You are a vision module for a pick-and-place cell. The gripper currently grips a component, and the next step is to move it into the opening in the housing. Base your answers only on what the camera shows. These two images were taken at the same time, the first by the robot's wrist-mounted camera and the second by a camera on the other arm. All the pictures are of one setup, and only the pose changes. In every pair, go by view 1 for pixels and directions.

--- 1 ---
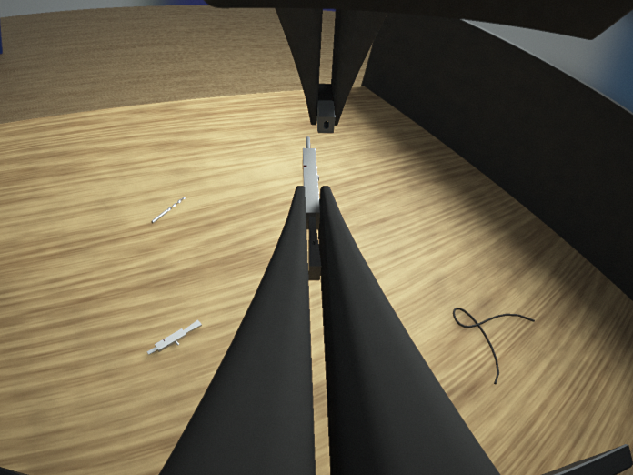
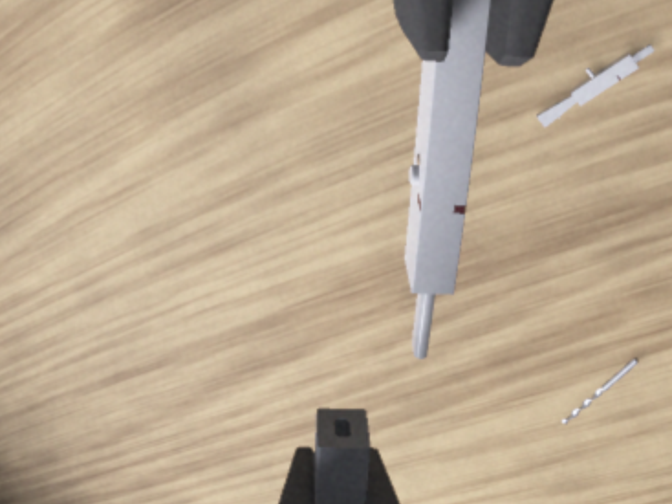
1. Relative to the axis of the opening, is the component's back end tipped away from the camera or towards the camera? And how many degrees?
Towards, 7°
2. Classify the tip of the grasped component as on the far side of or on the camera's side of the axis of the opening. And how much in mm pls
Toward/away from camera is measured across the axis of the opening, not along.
Camera's side, 4.8 mm
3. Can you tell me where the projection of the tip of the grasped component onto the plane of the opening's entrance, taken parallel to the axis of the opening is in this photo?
x=307, y=116

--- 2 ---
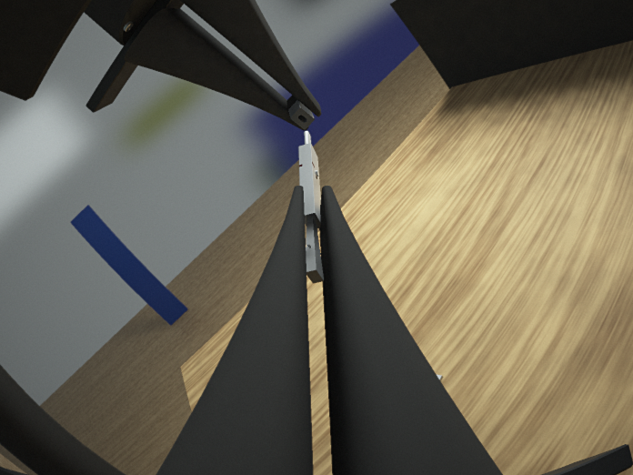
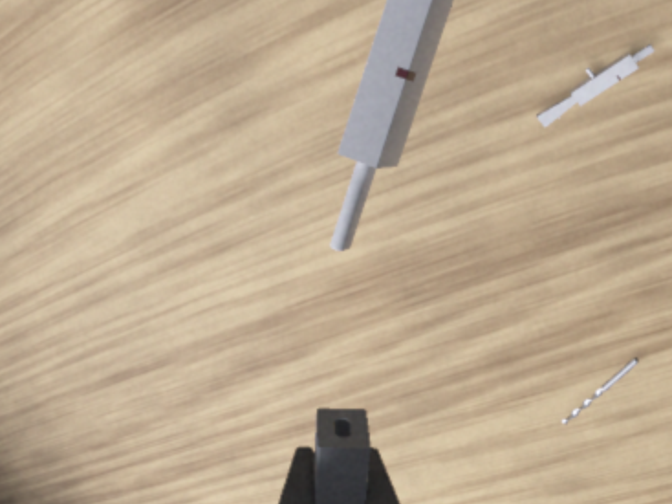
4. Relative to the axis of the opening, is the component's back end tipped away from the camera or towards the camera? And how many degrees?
Away, 14°
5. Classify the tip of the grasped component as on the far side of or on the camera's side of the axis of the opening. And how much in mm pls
Camera's side, 3.5 mm
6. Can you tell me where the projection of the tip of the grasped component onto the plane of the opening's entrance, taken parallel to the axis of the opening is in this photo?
x=300, y=111
